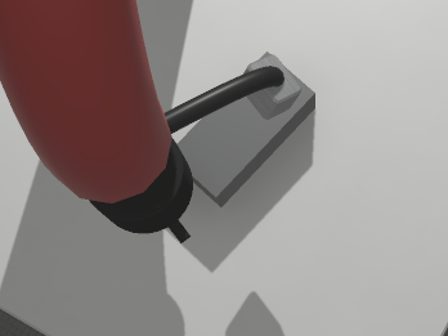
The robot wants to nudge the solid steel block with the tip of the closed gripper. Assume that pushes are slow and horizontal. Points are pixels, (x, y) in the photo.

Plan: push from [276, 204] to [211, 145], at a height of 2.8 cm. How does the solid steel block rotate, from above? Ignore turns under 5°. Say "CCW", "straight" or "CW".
CW
